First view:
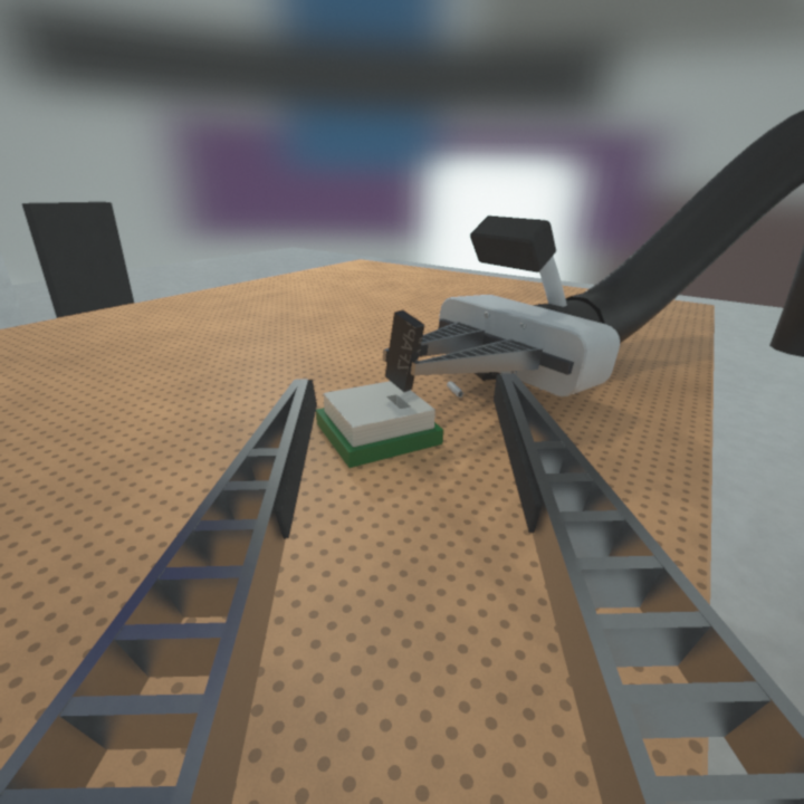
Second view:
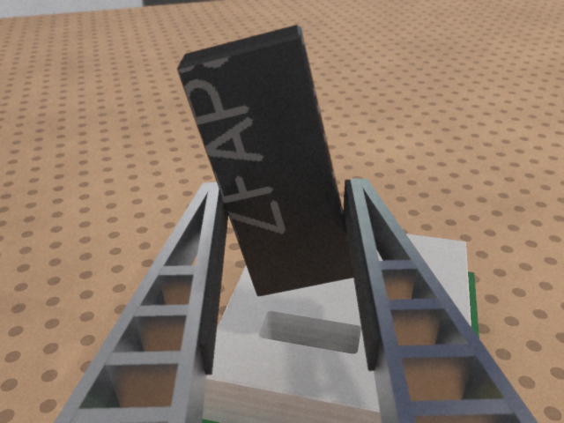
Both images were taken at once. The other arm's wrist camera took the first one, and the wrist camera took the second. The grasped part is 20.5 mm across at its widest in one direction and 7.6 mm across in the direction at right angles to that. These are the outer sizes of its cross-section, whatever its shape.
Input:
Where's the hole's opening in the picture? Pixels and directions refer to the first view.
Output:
(398, 401)
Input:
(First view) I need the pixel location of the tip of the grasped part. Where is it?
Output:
(398, 383)
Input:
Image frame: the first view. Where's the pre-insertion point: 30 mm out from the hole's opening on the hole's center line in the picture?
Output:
(399, 359)
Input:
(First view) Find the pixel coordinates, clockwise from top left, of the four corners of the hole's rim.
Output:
(386, 396), (396, 394), (411, 406), (400, 409)
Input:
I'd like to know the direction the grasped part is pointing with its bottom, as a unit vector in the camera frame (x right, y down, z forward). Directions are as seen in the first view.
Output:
[-0.14, 0.78, 0.61]
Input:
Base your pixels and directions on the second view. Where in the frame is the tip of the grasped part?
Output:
(306, 277)
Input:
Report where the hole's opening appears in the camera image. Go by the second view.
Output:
(310, 331)
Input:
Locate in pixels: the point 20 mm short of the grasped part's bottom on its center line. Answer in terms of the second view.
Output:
(282, 194)
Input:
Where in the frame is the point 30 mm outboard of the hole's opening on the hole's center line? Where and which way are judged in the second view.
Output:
(314, 216)
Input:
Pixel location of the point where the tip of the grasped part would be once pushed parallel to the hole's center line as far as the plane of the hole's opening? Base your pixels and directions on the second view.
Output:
(305, 326)
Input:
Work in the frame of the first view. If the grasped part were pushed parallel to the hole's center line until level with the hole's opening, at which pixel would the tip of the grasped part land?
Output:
(397, 402)
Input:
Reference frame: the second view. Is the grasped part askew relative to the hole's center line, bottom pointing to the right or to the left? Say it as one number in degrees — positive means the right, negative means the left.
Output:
14
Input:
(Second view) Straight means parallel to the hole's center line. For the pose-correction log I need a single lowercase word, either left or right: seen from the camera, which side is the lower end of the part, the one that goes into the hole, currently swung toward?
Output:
right
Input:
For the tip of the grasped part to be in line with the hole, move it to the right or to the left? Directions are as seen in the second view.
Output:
right
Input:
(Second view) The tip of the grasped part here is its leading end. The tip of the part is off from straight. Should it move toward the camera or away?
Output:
away
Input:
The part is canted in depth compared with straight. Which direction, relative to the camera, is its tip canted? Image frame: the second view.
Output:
Toward the camera
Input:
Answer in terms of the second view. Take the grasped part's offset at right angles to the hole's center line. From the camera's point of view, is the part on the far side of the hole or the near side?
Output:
The far side
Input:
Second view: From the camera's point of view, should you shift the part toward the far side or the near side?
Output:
The near side
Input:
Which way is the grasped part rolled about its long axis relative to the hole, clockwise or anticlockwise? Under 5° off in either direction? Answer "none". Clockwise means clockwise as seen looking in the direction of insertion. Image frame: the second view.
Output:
anticlockwise
